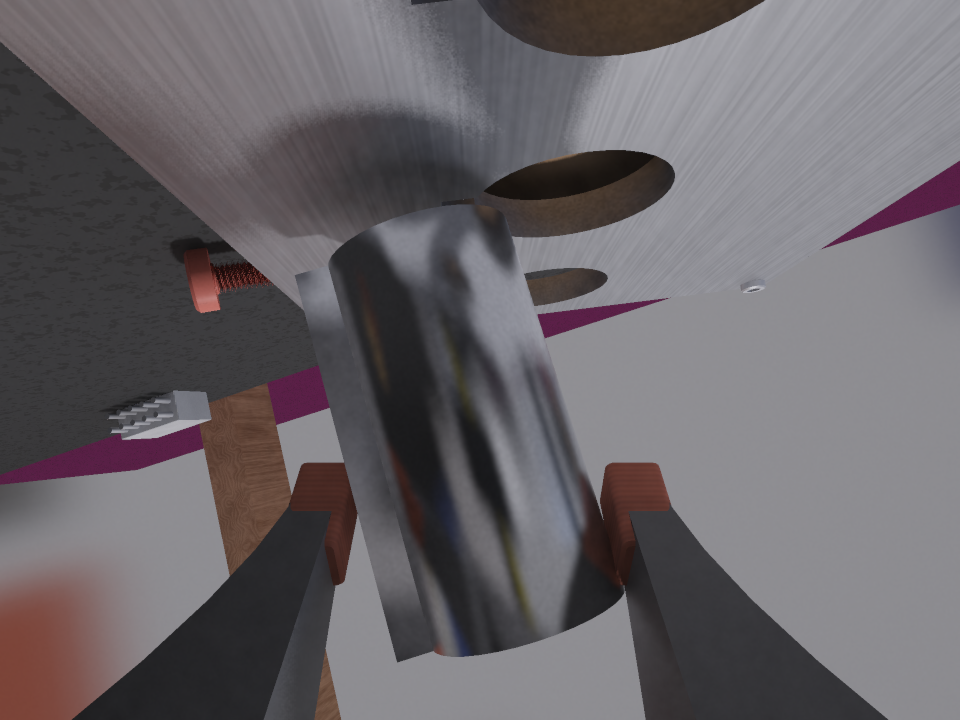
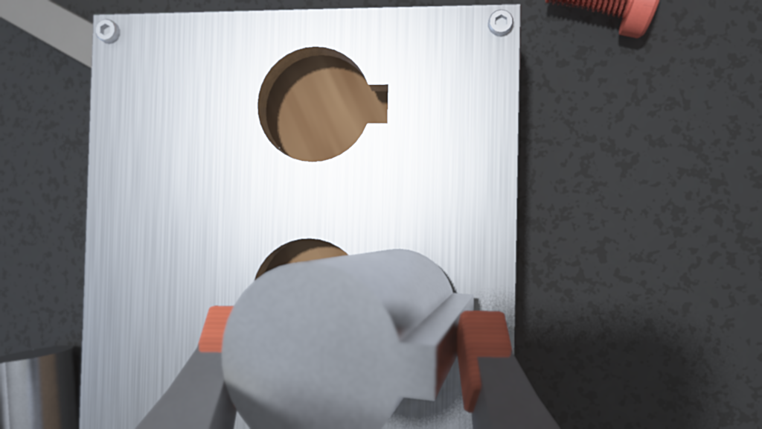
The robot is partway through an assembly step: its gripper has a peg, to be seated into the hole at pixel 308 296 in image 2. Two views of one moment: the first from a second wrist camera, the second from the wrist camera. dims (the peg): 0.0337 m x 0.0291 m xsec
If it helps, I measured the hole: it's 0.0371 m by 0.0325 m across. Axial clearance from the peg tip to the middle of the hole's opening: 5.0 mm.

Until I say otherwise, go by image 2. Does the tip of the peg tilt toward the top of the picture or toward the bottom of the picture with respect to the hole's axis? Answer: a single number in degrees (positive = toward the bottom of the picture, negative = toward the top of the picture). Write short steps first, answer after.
Tip at (398, 304)
50 mm back along its center line: (326, 348)
If it were straight, that would be at (375, 353)
The difference has a component of 3.0 px toward the top of the picture
At about 6.21 px/mm, that's 3.0 / 6.21 = 0.5 mm
Its back end leans asin(0.5 / 50) = 1° that way, so its tip points toward the bottom of the picture
Answer: +1

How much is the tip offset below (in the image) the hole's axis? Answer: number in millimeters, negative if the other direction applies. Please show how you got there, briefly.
Tip at (398, 304), hole at (308, 296)
Gap along the axis ≈ 5.0 mm
Pushed straight in, it lands at (400, 301)
Its miss has a component of 3.2 px toward the bottom of the picture
Scale that way ≈ 3.68 px/mm
Offset = 3.2 / 3.68 = 0.9 mm
Answer: +0.9

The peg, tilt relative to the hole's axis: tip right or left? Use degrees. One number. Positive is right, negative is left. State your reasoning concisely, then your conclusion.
Tip at (398, 304)
50 mm back along its center line: (326, 348)
If it were straight, that would be at (375, 353)
The difference has a component of 49.9 px left
At about 6.09 px/mm, that's 49.9 / 6.09 = 8.2 mm
Its back end leans asin(8.2 / 50) = 9° that way, so its tip points right
Answer: +9

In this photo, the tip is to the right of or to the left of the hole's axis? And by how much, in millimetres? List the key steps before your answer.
Tip at (398, 304), hole at (308, 296)
Gap along the axis ≈ 5.0 mm
Pushed straight in, it lands at (400, 301)
Its miss has a component of 91.5 px right
Scale that way ≈ 3.62 px/mm
Offset = 91.5 / 3.62 = 25.3 mm
Answer: 25.3 mm right
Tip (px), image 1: (418, 248)
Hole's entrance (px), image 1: (571, 200)
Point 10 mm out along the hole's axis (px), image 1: (580, 259)
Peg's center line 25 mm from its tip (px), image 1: (463, 398)
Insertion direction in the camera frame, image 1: [-0.13, -0.98, 0.16]
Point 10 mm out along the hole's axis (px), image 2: (298, 302)
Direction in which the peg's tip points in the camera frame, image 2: [0.27, 0.03, 0.96]
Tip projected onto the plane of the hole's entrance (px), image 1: (415, 218)

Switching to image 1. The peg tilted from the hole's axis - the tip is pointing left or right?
Left

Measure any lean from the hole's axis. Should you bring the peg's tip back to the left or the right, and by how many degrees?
The right, 9°
